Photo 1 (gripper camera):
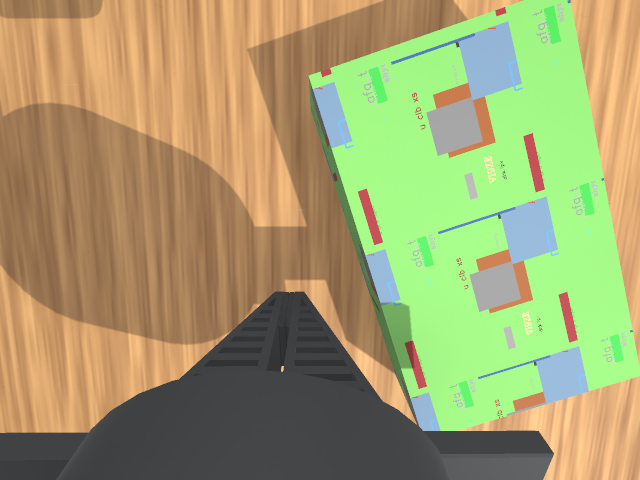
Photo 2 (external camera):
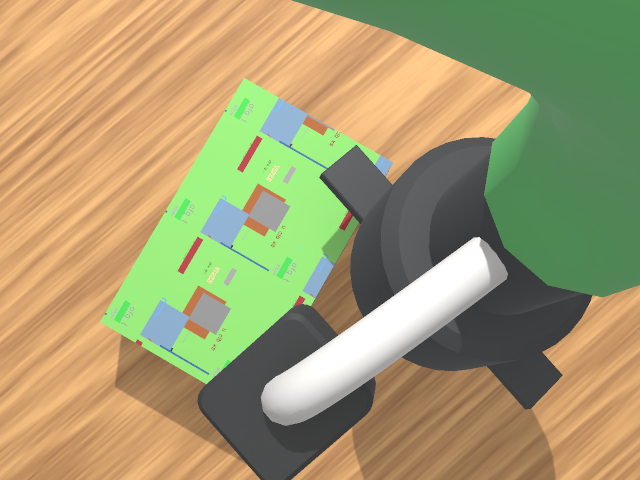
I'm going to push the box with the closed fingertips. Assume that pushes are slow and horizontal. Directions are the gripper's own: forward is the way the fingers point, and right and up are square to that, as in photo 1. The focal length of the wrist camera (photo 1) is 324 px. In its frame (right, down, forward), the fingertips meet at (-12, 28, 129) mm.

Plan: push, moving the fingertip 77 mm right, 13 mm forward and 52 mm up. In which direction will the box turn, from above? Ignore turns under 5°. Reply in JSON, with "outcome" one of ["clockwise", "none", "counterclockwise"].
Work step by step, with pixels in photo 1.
The push goes from (290, 310) to (493, 174).
In photo 1, it goes mostly right.
The center of mass is at (459, 229). Projected to the push's height, it's at (453, 227).
The push's line passes above the center of mass.
Pushing right, above the center of mass, turns it clockwise.
Answer: {"outcome": "clockwise"}
